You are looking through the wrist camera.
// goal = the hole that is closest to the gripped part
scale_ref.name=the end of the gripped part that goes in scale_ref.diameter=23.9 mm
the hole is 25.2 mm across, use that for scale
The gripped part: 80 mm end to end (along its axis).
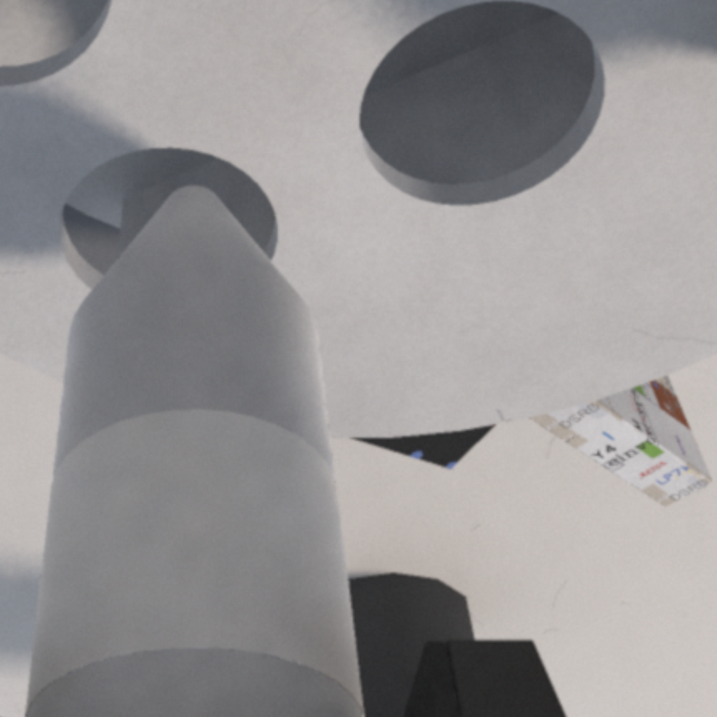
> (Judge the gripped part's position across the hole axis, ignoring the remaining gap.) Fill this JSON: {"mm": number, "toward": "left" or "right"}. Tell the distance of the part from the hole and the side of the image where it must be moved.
{"mm": 2.7, "toward": "left"}
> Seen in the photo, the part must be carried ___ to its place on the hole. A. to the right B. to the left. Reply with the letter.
B
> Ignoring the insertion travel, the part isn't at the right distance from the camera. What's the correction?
Move it farther from the camera.
